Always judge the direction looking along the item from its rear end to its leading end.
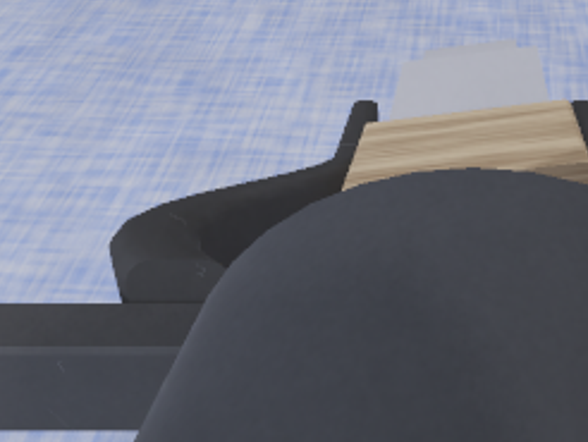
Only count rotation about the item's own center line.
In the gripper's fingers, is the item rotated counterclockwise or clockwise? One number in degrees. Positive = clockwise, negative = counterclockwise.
-8
